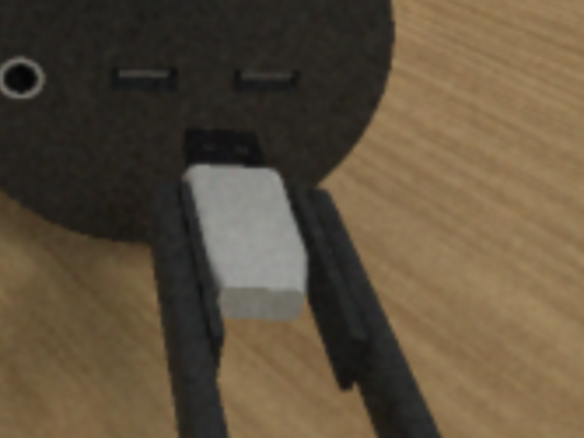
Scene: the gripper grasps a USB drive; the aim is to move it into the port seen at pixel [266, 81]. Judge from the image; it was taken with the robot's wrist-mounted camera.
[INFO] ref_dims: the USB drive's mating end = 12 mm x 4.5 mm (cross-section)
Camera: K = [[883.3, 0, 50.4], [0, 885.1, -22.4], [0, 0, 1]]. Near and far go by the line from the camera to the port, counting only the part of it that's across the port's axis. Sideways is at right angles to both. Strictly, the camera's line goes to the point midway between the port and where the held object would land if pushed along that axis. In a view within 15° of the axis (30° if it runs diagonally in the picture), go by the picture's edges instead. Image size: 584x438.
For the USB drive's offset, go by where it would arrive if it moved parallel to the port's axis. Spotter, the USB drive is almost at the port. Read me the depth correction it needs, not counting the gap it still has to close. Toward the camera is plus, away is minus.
-5.4 mm

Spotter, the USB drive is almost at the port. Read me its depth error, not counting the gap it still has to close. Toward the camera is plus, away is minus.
+5.4 mm

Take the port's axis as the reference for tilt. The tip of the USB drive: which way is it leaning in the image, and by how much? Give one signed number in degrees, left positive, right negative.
-2°

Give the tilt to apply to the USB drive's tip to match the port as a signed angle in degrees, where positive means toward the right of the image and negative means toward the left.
-2°

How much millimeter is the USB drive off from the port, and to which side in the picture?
11.5 mm to the left
